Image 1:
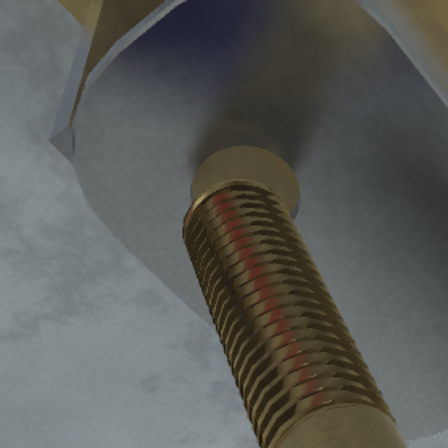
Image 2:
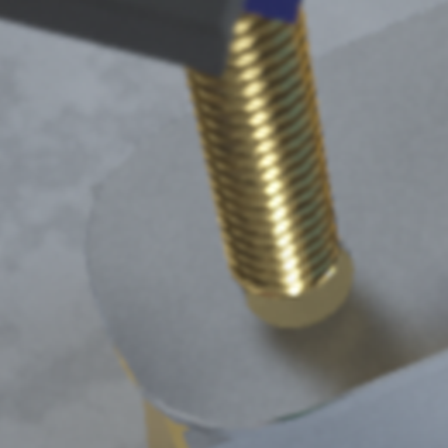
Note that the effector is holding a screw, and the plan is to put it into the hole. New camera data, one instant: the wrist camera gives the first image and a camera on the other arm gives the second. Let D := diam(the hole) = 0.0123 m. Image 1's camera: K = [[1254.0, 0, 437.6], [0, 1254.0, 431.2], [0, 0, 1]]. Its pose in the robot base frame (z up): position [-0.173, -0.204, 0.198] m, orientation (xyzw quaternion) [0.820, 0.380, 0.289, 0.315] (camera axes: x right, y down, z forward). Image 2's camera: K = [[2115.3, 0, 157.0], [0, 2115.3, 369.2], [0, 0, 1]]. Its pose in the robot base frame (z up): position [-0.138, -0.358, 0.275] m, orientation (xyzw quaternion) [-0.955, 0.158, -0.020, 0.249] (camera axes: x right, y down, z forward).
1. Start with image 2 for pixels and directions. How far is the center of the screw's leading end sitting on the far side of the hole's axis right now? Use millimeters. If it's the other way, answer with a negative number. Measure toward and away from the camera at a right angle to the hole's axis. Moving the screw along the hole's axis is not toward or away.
-1.0
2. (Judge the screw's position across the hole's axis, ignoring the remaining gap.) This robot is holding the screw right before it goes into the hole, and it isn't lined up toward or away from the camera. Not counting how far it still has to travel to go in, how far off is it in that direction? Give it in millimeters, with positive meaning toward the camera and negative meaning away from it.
+1.0 mm
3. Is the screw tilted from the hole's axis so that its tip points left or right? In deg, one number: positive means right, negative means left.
-8
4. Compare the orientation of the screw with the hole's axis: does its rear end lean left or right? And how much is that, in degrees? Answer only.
8° right
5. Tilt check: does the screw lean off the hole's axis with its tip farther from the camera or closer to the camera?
Closer
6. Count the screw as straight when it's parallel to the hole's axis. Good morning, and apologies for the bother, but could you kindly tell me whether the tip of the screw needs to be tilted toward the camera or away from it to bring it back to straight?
Away
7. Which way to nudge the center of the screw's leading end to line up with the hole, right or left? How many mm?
0.4 mm right
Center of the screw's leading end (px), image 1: (235, 226)
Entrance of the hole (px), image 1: (246, 196)
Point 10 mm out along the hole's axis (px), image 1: (244, 240)
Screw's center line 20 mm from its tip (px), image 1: (279, 325)
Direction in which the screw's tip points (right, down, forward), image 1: [-0.33, -0.60, 0.73]
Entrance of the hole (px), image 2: (296, 274)
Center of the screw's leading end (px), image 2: (283, 256)
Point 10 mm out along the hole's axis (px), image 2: (277, 230)
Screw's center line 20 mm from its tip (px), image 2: (258, 122)
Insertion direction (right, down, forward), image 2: [0.25, 0.40, 0.88]
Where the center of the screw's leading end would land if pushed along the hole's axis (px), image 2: (295, 283)
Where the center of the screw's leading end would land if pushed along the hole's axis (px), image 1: (236, 198)
